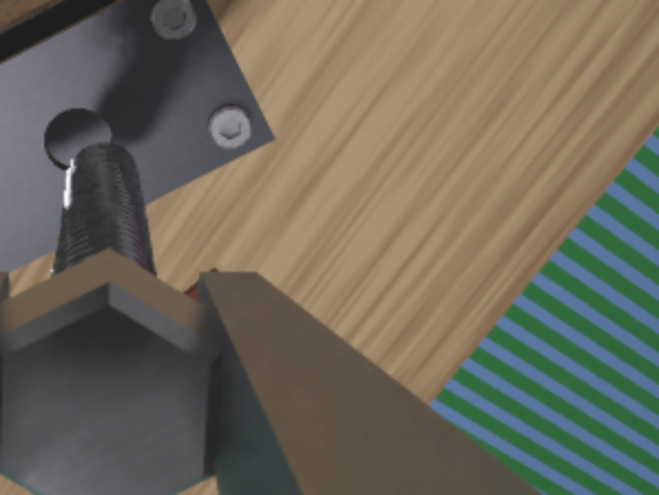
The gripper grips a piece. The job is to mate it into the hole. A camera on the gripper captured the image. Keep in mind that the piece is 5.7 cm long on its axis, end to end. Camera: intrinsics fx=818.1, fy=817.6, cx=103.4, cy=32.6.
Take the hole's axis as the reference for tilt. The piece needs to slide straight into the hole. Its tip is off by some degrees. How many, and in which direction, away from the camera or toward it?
4 degrees, away from the camera.

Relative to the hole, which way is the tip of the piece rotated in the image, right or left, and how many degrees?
Right, 2 degrees

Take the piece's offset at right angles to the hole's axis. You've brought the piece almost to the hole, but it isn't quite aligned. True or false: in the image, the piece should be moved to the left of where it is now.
True

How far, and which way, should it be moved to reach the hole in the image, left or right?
3 mm left
